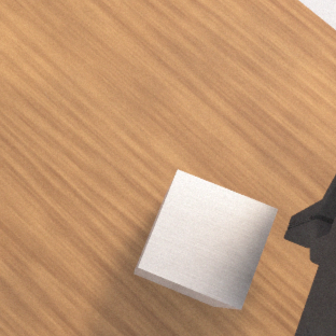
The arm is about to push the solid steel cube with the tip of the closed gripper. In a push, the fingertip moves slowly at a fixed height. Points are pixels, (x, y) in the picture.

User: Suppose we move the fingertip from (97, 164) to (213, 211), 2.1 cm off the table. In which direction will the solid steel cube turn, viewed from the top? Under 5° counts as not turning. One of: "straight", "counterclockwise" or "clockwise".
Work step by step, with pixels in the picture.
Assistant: In the picture, it goes mostly right.
The center of mass is at (197, 245).
The push's line passes above the center of mass.
Pushing right, above the center of mass, turns it clockwise.
Answer: clockwise
